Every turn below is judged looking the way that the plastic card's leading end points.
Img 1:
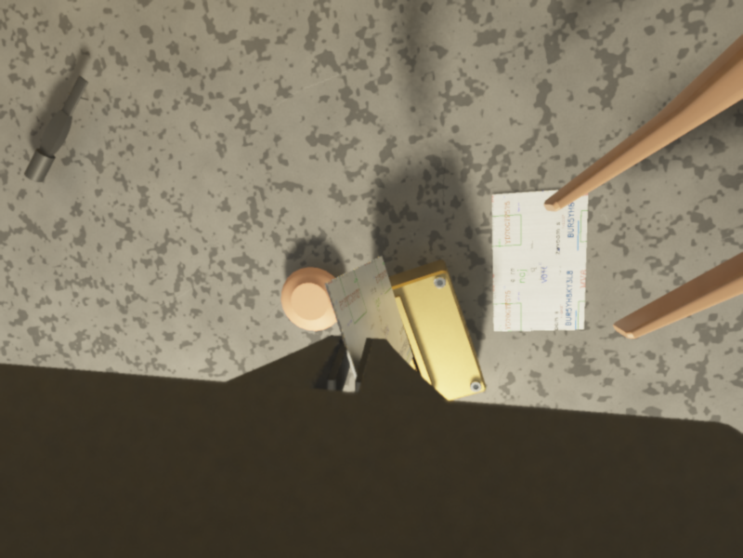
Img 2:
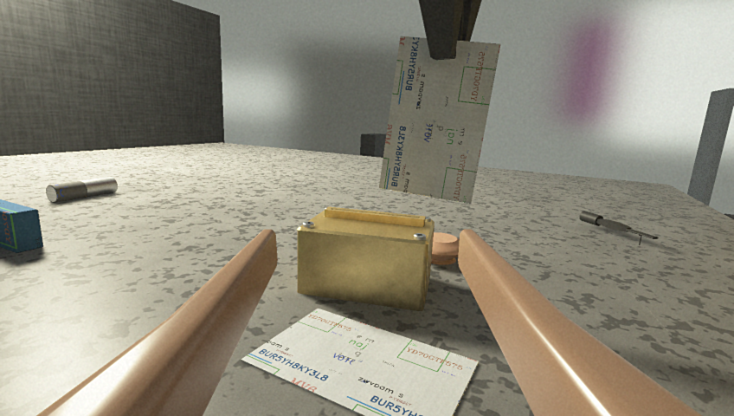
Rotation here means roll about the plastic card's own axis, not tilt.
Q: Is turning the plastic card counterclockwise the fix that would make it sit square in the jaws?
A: no
